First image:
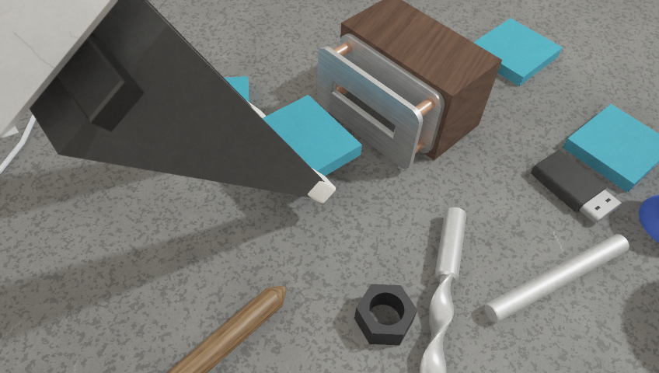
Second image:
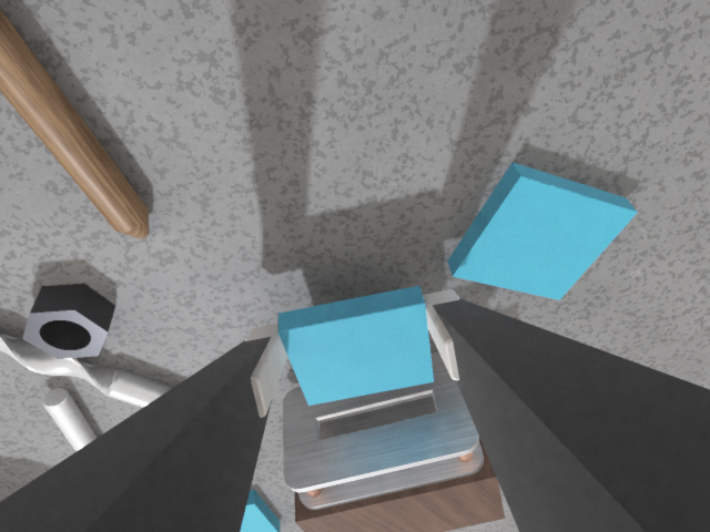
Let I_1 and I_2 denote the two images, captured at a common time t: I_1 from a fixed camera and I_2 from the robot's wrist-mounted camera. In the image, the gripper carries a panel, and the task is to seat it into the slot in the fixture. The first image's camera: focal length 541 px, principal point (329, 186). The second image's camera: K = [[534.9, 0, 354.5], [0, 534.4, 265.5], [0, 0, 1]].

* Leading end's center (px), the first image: (334, 123)
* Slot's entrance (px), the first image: (362, 108)
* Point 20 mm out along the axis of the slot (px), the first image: (329, 130)
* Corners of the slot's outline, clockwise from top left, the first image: (333, 81), (394, 126), (392, 136), (332, 92)
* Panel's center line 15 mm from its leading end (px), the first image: (306, 138)
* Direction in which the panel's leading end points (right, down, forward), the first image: [0.79, -0.47, 0.40]
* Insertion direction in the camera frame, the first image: [0.72, -0.53, 0.44]
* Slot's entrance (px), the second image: (375, 415)
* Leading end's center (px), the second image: (369, 385)
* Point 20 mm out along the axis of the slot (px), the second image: (359, 381)
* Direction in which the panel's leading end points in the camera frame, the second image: [0.16, 0.71, 0.68]
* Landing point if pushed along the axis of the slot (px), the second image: (381, 410)
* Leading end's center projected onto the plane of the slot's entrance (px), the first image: (358, 107)
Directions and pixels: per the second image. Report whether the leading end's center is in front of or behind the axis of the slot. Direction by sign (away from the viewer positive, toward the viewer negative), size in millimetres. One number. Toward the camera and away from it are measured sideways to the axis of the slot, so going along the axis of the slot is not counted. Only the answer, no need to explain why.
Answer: 0.5
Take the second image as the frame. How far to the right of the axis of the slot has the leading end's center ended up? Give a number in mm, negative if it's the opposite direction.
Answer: 2.3
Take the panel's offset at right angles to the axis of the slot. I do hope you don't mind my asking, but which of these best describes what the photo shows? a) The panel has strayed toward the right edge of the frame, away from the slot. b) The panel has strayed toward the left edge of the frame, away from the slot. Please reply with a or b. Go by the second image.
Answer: a
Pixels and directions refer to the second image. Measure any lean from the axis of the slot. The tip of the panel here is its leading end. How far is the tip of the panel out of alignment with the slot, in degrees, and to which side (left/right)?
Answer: 5 degrees, left
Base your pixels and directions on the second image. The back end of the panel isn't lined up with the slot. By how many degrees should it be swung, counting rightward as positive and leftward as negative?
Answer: -5°
